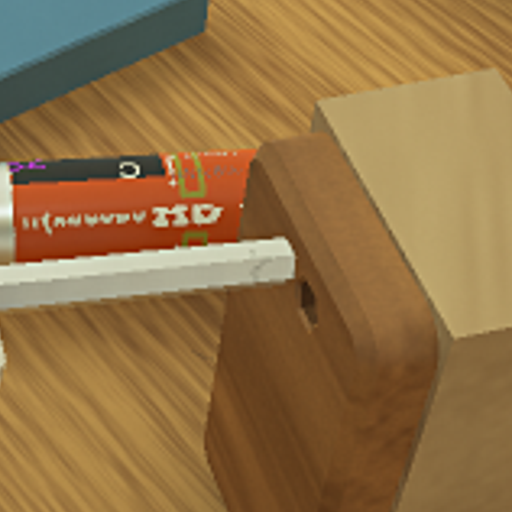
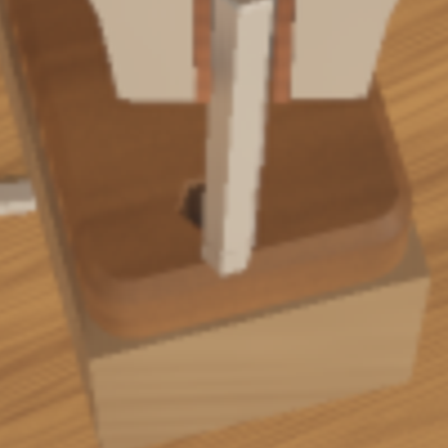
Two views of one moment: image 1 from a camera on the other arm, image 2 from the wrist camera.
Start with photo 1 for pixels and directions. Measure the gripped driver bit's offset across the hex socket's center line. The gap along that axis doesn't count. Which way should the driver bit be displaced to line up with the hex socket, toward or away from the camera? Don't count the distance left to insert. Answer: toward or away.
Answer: away
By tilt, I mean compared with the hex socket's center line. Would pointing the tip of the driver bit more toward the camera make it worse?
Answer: No
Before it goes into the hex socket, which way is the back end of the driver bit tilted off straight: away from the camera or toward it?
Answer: The back end is tilted 7.2° toward the camera.
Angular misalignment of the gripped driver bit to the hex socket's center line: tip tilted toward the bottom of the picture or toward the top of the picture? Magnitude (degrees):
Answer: 4.7° down
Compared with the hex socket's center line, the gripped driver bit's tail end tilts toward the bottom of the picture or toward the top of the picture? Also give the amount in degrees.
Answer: 4.7° up
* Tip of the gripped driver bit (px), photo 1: (286, 261)
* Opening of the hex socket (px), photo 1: (305, 303)
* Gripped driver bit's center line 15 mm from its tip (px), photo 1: (151, 274)
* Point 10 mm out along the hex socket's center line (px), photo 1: (217, 321)
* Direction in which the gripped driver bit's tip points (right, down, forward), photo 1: [0.96, -0.09, 0.27]
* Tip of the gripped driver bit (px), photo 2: (227, 251)
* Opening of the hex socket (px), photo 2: (207, 201)
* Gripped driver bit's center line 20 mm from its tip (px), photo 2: (234, 154)
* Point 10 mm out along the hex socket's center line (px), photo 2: (207, 139)
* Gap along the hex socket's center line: 3.3 mm
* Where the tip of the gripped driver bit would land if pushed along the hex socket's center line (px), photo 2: (227, 270)
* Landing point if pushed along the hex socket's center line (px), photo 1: (316, 255)
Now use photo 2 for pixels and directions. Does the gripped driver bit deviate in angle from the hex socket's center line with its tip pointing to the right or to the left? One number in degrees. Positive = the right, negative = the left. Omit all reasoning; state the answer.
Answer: -1.4
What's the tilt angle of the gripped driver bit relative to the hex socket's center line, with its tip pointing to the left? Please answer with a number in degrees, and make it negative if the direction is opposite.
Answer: 1.4
